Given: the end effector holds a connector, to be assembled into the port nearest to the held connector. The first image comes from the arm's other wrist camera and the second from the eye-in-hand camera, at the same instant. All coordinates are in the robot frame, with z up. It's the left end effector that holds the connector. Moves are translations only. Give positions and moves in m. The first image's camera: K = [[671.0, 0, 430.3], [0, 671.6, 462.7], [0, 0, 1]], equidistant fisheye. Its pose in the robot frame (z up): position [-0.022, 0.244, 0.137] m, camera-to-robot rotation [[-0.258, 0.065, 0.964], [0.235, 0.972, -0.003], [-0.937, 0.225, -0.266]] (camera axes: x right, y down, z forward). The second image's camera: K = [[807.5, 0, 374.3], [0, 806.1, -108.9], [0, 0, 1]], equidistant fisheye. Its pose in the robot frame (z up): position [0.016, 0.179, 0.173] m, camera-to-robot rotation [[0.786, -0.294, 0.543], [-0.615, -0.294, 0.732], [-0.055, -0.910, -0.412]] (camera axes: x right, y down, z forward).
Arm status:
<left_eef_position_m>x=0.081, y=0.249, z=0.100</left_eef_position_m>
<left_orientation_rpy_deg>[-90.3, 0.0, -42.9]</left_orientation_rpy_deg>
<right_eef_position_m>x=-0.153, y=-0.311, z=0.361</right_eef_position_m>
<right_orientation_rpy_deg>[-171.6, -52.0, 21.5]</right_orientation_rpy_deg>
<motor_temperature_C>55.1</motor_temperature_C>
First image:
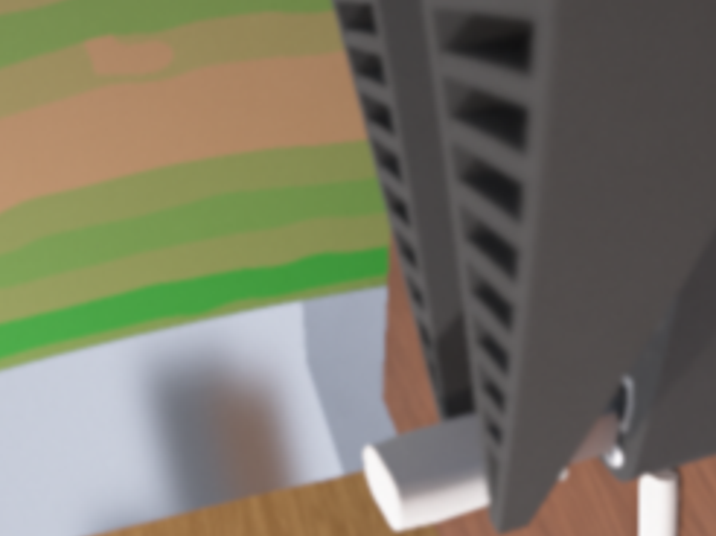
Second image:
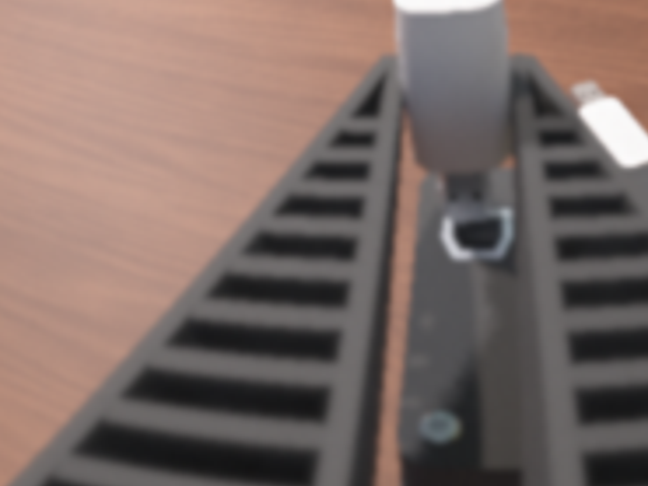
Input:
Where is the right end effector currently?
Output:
x=-0.153, y=-0.311, z=0.361
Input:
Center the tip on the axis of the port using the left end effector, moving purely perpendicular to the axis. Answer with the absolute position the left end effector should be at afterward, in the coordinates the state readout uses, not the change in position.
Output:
x=0.079, y=0.245, z=0.100
